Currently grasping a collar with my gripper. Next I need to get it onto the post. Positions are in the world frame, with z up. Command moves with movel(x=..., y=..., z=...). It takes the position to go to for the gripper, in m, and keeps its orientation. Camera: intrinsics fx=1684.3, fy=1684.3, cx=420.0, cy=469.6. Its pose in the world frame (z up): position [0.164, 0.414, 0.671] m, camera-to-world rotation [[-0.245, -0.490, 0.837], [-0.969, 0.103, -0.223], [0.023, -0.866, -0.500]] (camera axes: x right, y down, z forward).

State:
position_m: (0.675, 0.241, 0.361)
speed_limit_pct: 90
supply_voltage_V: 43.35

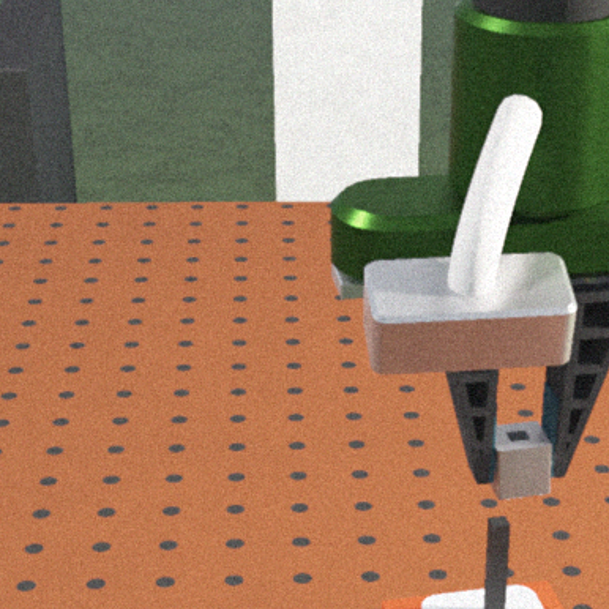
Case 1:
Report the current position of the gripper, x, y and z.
(0.675, 0.241, 0.361)
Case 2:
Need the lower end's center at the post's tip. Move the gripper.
movel(x=0.676, y=0.247, z=0.345)
